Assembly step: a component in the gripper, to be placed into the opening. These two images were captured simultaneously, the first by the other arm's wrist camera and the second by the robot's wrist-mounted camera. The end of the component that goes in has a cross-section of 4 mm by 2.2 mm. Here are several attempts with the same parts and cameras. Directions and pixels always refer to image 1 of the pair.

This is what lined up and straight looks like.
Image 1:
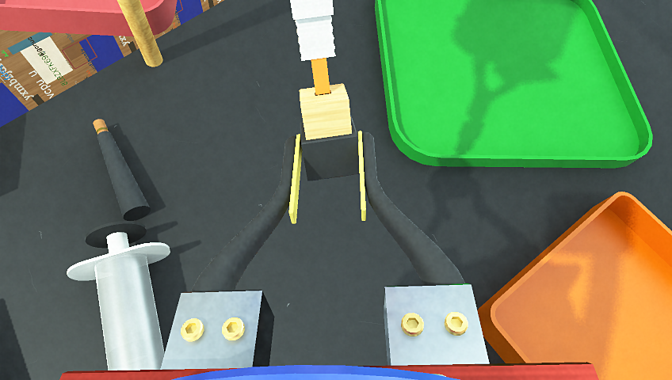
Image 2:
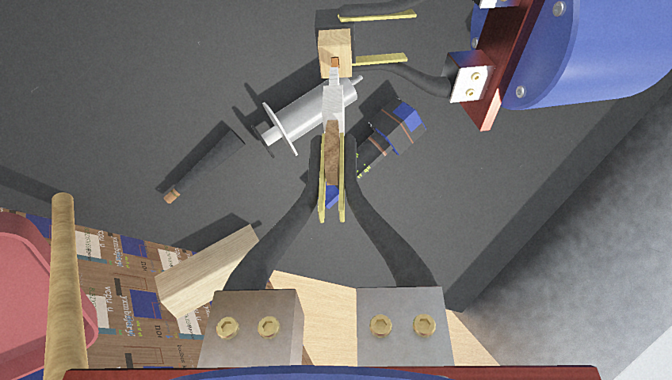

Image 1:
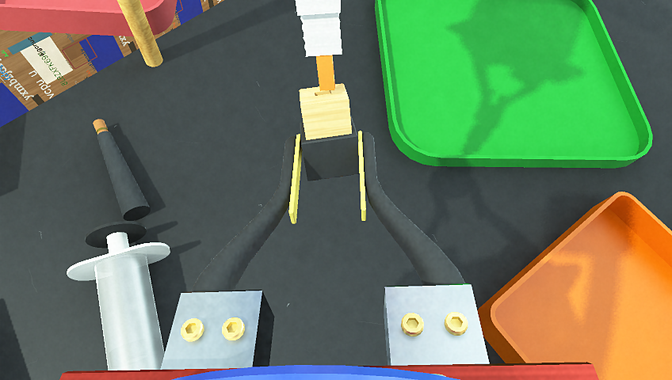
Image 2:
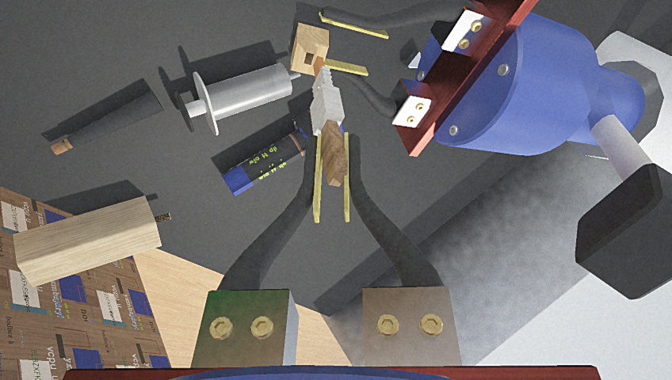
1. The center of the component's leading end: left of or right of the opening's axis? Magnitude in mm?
Right, 1 mm
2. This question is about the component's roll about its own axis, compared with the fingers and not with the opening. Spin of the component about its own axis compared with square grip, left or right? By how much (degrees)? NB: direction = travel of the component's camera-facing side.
Left, 28°
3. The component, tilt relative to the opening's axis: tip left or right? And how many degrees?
Left, 1°
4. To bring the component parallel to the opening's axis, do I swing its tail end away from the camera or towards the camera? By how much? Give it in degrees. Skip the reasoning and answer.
Away, 6°

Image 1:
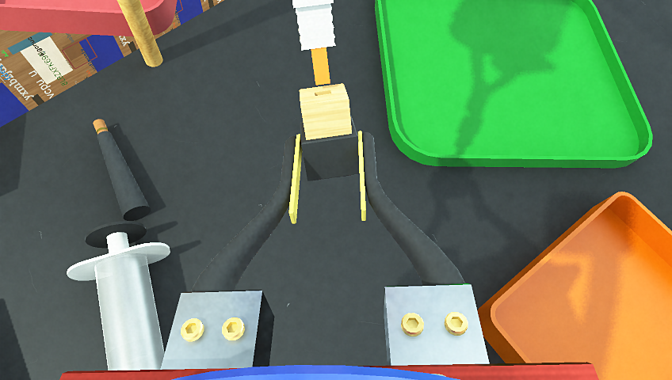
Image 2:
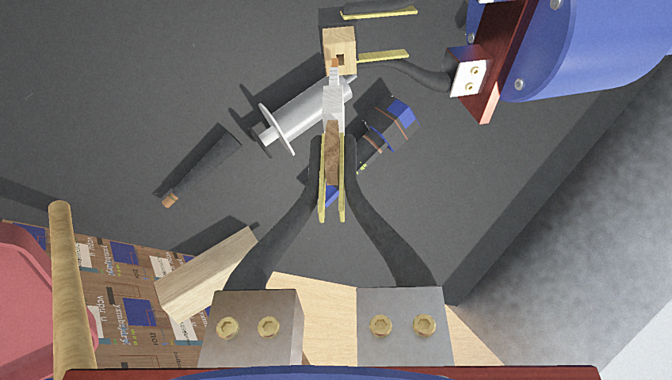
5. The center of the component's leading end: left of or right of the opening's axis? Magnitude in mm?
0 mm
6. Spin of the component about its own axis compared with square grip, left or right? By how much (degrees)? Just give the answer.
0°
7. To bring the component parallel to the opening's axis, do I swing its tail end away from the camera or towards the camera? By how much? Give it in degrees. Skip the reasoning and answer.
Towards, 3°

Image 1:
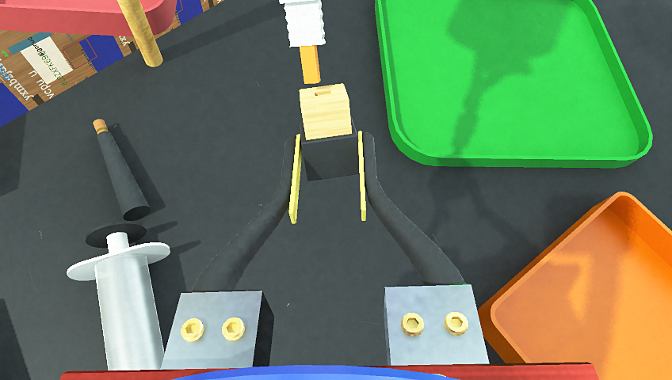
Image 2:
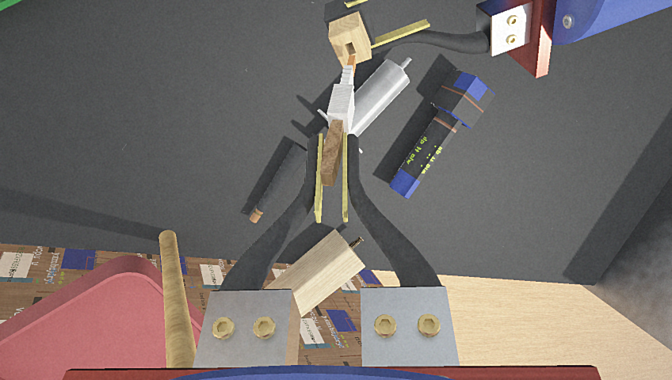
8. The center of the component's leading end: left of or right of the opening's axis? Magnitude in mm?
Left, 2 mm
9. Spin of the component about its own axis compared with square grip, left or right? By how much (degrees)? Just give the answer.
0°
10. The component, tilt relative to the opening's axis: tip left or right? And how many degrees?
Left, 1°
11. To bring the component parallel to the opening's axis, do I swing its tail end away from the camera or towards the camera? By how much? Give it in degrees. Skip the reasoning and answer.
Towards, 8°

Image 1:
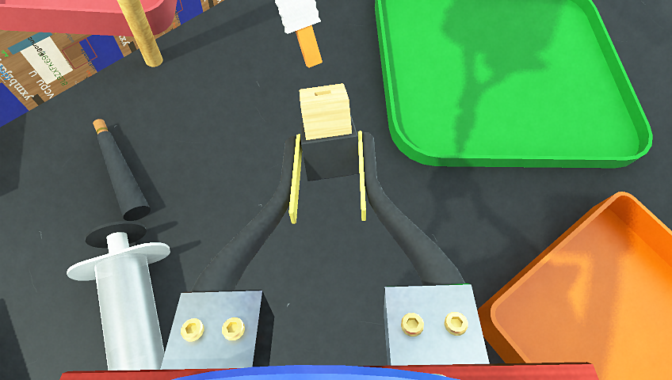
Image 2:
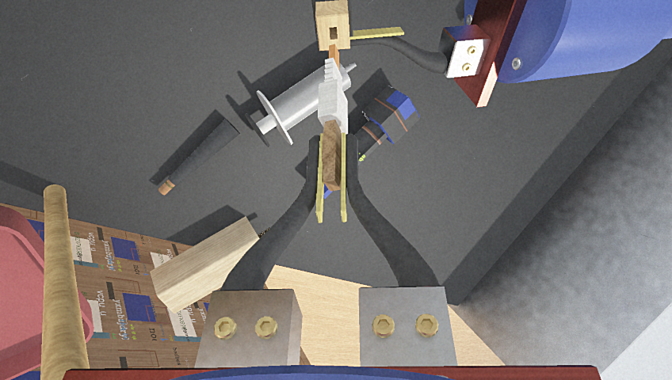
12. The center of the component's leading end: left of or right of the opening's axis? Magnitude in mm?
Left, 1 mm
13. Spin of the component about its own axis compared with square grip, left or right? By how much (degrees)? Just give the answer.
Right, 15°
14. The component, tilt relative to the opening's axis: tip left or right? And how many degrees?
Right, 9°
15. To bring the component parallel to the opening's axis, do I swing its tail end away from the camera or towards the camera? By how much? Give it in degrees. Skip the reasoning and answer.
Towards, 2°

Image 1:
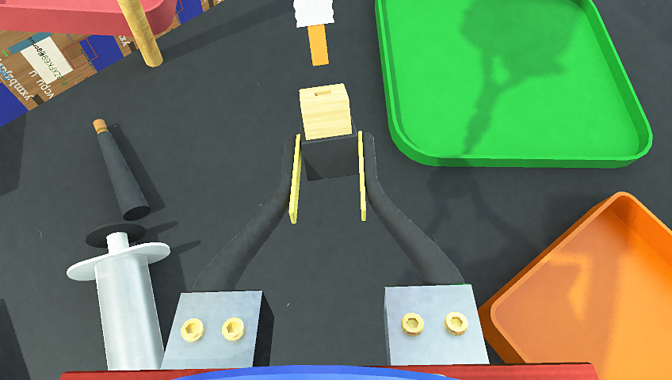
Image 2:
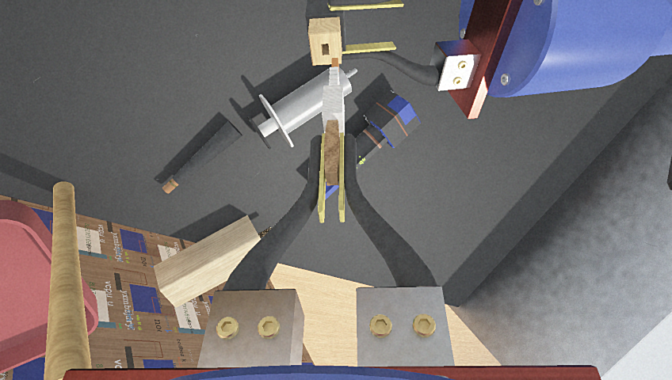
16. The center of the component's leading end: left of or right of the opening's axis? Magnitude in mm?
0 mm
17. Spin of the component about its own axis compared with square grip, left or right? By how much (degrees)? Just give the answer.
0°
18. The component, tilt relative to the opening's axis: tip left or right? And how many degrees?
0°
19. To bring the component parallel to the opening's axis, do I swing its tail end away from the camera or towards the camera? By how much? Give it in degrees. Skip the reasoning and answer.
0°
